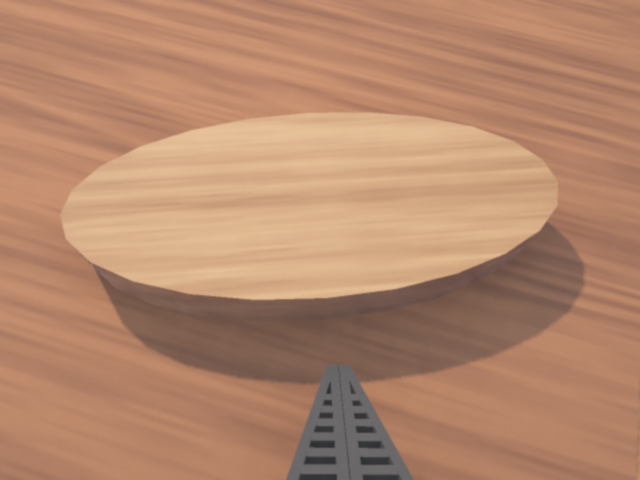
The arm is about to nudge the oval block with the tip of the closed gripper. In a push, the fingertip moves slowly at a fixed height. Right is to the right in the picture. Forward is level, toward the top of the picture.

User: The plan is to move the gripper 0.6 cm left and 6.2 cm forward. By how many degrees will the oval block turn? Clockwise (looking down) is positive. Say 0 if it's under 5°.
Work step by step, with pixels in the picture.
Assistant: The push goes from [337, 388] to [318, 213].
In the picture, it goes mostly up.
The center of mass is at [315, 214].
The push's line passes through the center of mass.
Pushing up, through the center of mass, slides it with almost no turn.
Answer: 0

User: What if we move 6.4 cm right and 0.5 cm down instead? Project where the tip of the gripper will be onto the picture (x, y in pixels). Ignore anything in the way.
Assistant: [531, 391]

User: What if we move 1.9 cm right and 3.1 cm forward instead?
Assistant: [391, 295]

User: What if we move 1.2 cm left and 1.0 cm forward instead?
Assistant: [299, 355]

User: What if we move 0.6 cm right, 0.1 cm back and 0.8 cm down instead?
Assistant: [353, 395]
